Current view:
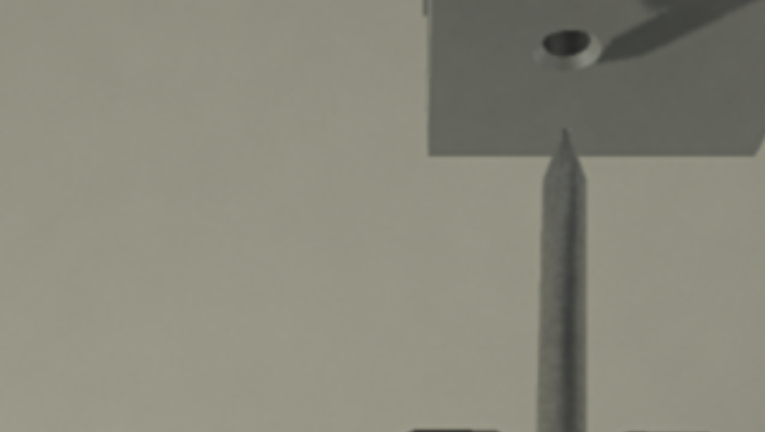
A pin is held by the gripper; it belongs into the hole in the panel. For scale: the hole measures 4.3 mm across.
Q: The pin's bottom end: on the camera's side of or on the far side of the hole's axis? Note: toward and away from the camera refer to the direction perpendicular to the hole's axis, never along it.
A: Far side
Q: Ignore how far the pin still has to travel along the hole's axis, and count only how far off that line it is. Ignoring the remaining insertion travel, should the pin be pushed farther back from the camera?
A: No.
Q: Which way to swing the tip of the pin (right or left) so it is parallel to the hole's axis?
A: Left
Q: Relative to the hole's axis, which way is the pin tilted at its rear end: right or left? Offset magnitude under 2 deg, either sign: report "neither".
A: Left
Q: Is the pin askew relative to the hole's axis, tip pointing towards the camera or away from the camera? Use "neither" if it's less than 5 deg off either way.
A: Away
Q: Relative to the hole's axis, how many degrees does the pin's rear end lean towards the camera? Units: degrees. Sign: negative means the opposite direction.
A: +10.3
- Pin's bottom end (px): (565, 131)
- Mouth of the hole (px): (567, 51)
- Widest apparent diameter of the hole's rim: 48 px
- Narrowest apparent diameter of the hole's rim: 28 px
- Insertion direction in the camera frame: [-0.05, -0.95, 0.32]
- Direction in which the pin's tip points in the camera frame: [0.03, -0.88, 0.48]
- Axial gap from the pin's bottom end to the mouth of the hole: 6.2 mm
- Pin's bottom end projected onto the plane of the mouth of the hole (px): (561, 71)
